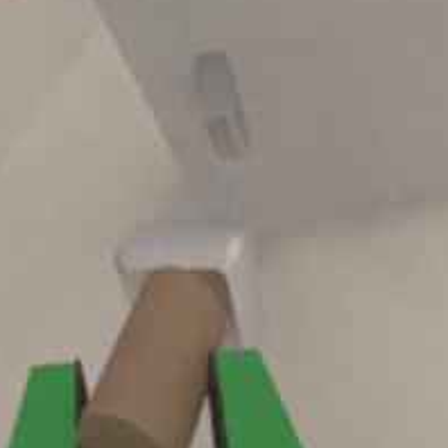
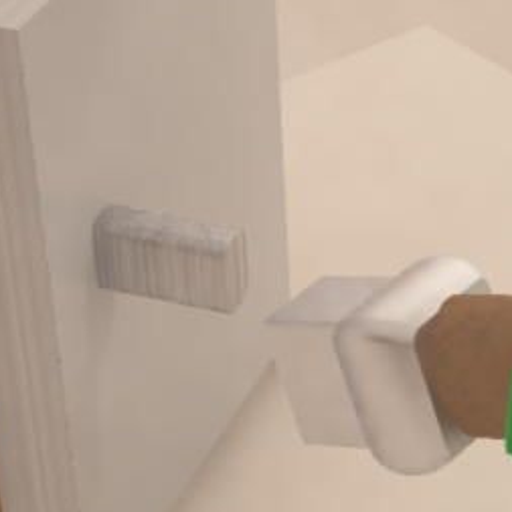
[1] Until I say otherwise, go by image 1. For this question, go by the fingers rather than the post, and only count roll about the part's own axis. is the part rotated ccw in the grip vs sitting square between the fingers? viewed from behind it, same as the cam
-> yes
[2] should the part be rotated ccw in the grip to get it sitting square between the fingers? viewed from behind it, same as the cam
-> no
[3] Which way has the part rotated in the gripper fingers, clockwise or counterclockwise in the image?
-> Counterclockwise
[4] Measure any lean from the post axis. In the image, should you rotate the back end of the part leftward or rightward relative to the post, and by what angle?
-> Rightward, 17°
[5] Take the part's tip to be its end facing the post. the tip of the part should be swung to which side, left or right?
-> left
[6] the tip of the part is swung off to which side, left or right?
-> right
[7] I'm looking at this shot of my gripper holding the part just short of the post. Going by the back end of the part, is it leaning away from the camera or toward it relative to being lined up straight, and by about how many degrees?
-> Toward the camera, 19°
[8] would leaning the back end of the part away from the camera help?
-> yes
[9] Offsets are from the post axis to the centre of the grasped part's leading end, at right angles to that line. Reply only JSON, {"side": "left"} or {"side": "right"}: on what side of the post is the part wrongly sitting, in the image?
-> {"side": "left"}
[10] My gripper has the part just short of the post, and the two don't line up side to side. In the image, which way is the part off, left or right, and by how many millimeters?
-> Left, 5.0 mm
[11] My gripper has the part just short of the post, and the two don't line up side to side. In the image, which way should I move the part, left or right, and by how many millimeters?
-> Right, 5.0 mm
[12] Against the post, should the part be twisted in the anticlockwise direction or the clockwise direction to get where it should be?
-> anticlockwise
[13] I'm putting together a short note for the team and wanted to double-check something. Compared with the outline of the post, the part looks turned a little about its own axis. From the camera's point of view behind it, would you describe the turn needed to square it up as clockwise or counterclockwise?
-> Counterclockwise
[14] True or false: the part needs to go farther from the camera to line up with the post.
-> False
